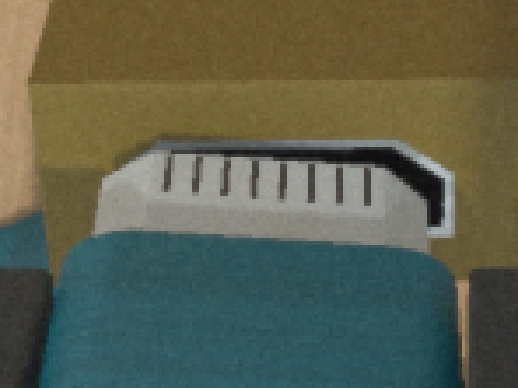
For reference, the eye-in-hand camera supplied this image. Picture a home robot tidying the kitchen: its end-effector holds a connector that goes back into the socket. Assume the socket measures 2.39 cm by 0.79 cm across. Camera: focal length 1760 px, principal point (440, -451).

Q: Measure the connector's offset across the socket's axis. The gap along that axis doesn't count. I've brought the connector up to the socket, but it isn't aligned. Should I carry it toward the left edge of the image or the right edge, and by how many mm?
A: The right edge, 1.2 mm

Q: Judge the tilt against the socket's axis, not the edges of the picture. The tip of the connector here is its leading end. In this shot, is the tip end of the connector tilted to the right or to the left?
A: It's tilted to the left.

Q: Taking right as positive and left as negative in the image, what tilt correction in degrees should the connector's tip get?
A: 2°

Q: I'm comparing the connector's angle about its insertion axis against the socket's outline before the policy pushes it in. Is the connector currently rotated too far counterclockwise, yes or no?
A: No.

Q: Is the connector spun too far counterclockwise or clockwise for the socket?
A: Clockwise

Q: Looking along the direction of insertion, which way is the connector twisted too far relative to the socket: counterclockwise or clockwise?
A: clockwise

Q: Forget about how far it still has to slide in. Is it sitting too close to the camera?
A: Yes

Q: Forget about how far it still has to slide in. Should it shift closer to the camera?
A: No

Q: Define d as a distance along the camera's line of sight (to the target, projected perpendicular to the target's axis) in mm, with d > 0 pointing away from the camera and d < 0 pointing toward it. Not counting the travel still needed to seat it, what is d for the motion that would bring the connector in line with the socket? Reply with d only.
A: 2.0
